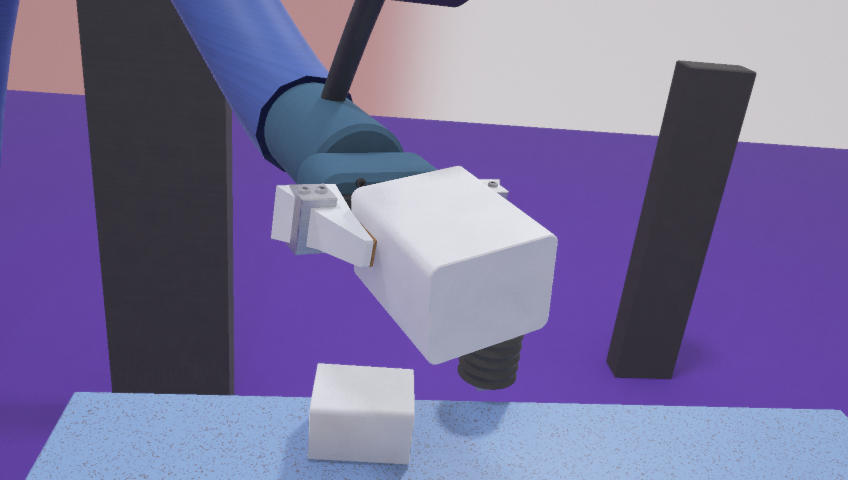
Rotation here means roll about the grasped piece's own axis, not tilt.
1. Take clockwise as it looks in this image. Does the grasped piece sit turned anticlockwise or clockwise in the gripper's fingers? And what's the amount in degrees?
Anticlockwise, 11°
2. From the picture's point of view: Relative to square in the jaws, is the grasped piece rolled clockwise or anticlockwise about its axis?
Anticlockwise
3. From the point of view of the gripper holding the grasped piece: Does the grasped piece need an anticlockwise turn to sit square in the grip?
Yes
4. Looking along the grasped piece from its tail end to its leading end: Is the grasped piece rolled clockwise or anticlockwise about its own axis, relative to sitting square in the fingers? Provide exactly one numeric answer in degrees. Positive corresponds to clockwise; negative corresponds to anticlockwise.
11
